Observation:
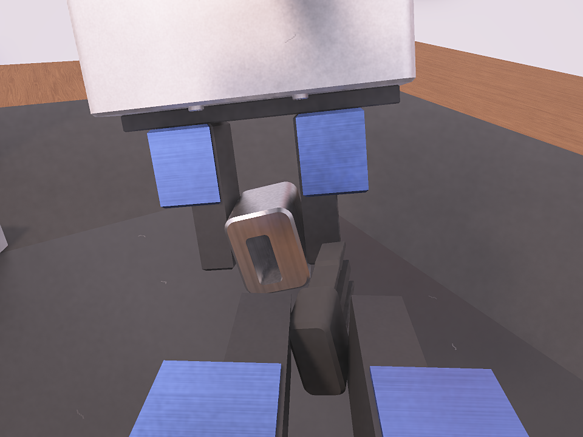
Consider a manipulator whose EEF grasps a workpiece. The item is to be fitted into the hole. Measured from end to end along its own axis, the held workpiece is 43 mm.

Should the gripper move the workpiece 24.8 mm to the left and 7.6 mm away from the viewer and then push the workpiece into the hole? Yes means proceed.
No. Swing the workpiece's rear end 9 degrees to the right and 4 degrees toward the viewer, pivoting on its tip. Then make that move, and guide it straight in.
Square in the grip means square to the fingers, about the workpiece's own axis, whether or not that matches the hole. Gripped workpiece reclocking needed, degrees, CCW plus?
-15°
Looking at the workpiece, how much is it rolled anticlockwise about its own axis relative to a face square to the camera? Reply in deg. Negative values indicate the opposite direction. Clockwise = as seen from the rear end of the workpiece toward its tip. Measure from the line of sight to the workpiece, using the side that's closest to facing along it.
23
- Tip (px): (338, 264)
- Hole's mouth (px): (264, 260)
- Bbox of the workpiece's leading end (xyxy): [321, 241, 354, 287]
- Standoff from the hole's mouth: 10.8 mm
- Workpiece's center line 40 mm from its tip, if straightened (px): (344, 350)
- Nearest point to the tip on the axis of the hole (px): (259, 276)
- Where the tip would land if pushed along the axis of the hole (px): (337, 249)
